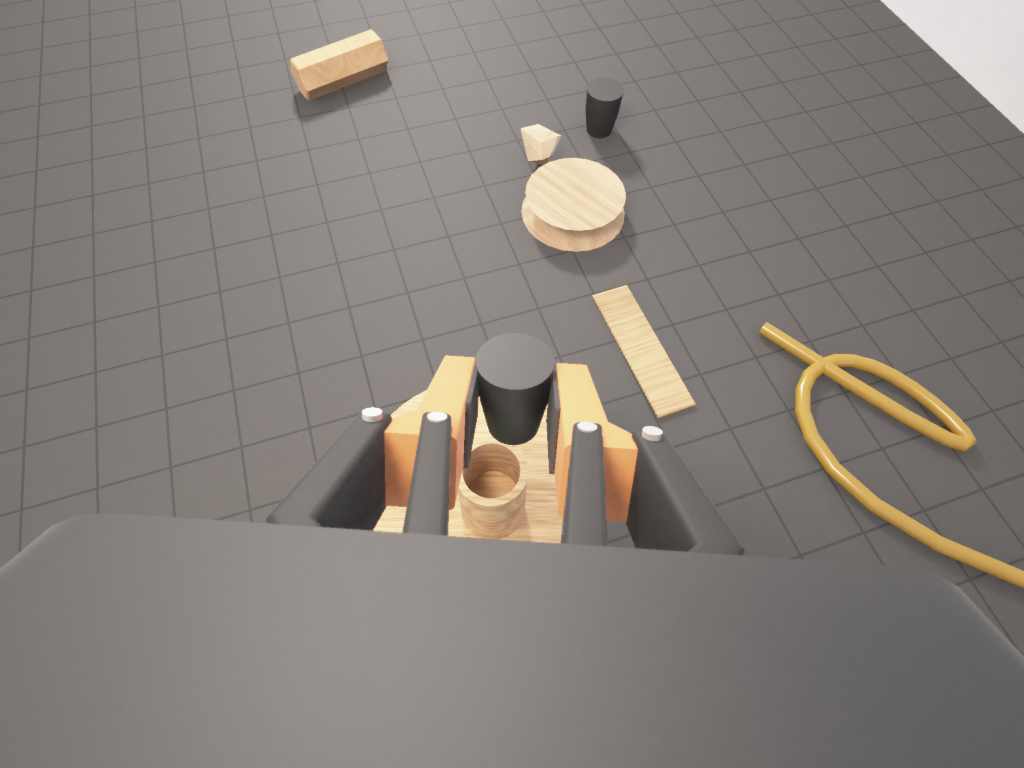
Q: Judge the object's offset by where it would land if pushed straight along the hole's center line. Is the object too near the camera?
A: Yes

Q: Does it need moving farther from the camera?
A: Yes.

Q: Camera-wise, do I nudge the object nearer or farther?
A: farther

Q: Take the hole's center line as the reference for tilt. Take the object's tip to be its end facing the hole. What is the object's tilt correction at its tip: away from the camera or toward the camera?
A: The tip needs 13° away from the camera.

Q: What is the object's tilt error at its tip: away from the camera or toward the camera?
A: The tip is off by 13° toward the camera.

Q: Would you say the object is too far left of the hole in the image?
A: No

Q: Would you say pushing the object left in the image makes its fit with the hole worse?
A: No

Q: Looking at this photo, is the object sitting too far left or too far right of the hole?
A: It's sitting too far right.
